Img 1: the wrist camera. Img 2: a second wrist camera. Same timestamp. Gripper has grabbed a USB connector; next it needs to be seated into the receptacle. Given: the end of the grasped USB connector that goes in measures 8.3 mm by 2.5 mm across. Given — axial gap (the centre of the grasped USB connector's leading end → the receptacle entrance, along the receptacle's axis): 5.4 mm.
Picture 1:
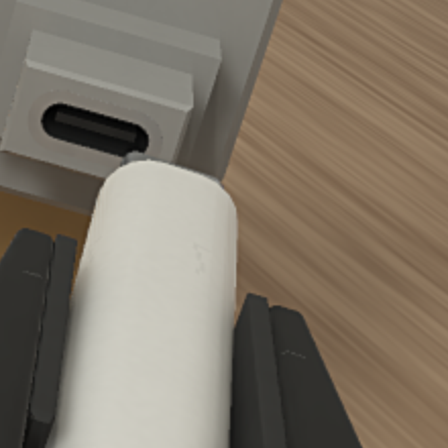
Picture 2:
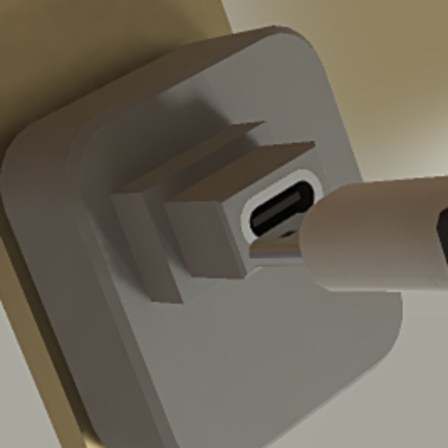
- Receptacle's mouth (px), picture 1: (95, 130)
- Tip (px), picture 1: (172, 177)
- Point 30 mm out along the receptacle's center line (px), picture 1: (73, 313)
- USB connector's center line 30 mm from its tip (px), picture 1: (142, 377)
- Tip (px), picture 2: (277, 239)
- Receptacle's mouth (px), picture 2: (282, 209)
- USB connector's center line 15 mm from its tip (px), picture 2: (417, 234)
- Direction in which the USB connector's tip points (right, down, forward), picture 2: [-0.52, 0.03, 0.85]
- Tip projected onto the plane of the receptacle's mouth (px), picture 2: (236, 239)
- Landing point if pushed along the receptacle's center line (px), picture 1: (172, 150)
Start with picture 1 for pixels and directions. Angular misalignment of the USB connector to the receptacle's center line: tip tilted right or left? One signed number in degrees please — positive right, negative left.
4
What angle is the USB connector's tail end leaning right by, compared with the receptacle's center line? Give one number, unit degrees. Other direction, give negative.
-4
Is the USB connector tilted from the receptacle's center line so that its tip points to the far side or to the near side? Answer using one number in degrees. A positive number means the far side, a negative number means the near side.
1
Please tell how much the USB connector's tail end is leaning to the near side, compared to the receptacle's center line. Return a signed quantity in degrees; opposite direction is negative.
1
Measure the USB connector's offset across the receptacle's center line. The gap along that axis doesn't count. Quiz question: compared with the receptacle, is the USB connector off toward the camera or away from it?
Away from it
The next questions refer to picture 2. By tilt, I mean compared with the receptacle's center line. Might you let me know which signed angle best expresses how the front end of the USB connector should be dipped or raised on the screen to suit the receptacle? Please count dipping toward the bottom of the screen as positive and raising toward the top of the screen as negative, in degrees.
-2°
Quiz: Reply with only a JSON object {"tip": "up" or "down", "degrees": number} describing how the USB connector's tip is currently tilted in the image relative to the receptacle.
{"tip": "down", "degrees": 2}
